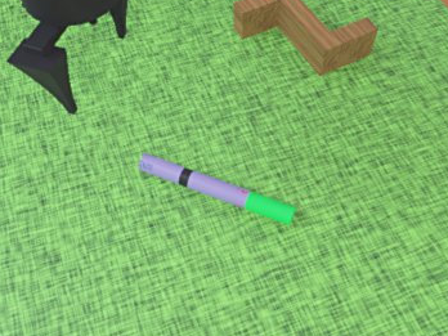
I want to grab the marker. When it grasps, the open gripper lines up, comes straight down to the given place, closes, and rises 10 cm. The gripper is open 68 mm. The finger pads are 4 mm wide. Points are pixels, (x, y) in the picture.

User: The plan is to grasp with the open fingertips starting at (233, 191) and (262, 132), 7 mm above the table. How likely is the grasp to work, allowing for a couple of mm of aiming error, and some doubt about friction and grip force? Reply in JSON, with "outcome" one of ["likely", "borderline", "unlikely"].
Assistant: {"outcome": "unlikely"}
